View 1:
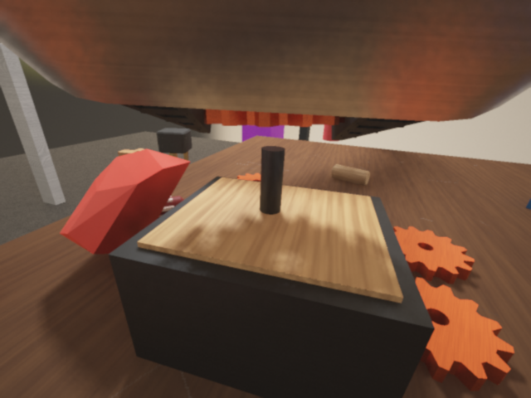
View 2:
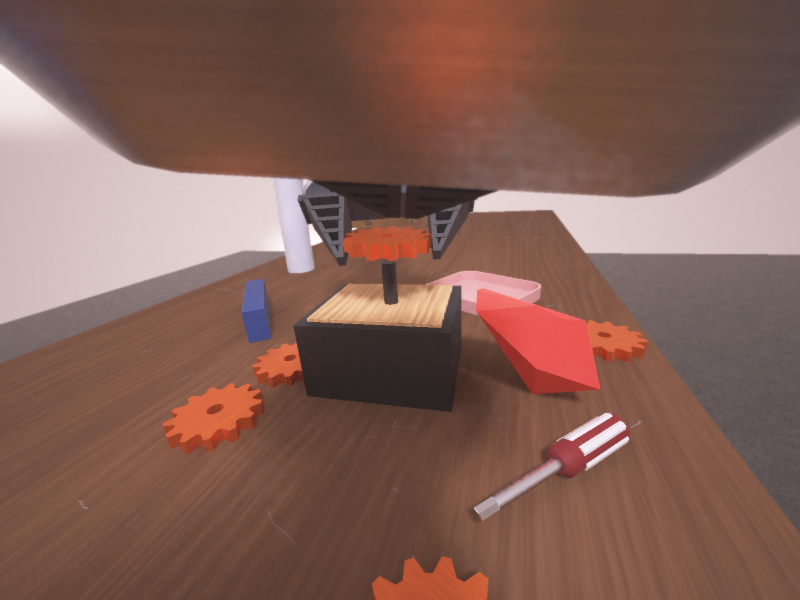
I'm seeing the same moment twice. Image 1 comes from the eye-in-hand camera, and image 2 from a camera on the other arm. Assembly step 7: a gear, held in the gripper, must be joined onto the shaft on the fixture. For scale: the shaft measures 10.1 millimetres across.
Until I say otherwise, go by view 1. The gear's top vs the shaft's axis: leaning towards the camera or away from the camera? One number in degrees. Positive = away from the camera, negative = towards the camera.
3.4

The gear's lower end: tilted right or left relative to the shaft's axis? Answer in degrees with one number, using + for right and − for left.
2.5

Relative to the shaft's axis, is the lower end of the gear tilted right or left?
Right

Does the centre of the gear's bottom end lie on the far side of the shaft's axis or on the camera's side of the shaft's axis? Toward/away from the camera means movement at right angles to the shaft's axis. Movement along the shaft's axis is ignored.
Far side
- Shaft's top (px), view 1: [273, 148]
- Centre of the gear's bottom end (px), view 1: [273, 121]
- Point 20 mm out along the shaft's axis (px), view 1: [276, 97]
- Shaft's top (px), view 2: [388, 262]
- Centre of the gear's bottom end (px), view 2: [387, 248]
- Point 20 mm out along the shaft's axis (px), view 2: [386, 232]
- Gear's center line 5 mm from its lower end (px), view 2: [387, 240]
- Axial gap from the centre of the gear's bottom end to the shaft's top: 10 mm
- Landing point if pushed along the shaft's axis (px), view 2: [388, 263]
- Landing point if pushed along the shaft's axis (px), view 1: [272, 146]
